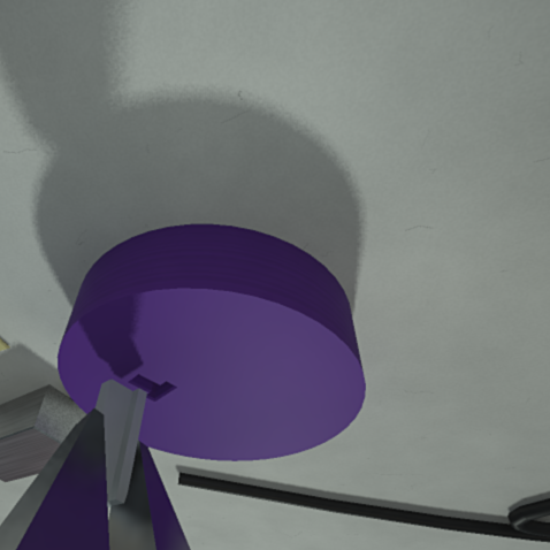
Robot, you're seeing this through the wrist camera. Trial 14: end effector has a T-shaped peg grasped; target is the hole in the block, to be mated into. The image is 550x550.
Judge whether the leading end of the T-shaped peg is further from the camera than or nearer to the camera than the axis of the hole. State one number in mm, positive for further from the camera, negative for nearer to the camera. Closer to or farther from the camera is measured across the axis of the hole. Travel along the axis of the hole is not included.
-3
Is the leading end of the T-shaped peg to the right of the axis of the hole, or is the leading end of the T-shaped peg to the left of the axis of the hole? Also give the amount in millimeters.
8 mm left
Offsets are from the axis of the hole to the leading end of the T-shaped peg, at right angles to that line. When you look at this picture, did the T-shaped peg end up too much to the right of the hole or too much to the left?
left
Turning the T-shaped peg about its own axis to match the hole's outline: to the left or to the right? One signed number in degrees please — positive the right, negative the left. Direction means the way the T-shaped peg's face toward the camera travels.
-7
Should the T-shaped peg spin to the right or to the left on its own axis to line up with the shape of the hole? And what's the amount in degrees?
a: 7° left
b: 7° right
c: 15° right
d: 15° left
a
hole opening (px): (149, 386)
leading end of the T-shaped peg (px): (121, 389)
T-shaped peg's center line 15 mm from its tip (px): (110, 436)
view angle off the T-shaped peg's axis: 62°
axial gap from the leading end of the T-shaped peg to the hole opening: 5 mm
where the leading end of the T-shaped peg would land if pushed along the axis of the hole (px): (124, 376)
